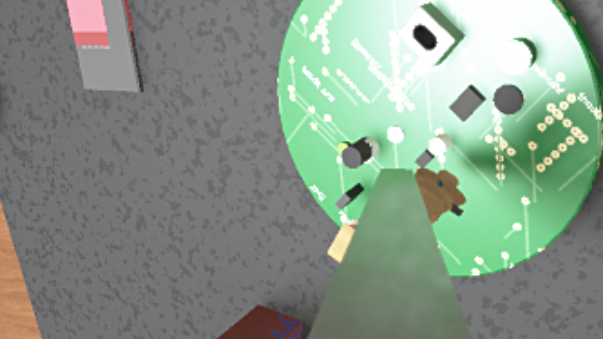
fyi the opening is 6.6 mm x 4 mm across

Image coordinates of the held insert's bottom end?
x=448, y=178

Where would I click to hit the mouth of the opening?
x=424, y=37

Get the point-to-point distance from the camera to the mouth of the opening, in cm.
15.8 cm

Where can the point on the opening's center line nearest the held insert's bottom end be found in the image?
x=422, y=38

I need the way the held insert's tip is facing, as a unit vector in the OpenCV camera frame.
[0.37, -0.21, 0.90]

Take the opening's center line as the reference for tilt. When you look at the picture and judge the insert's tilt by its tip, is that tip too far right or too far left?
The tip is too far left.

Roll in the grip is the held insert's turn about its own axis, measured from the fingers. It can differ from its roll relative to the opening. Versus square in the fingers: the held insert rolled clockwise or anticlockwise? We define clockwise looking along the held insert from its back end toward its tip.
clockwise

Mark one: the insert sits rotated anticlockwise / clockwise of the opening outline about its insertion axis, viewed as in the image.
anticlockwise

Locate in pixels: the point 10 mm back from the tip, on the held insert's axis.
x=435, y=191

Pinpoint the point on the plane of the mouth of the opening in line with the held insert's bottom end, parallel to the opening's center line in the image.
x=450, y=176

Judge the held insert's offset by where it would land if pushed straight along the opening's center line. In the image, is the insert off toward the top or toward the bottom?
Bottom

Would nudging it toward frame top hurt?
No

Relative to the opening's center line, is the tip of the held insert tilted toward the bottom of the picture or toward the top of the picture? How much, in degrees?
4° down
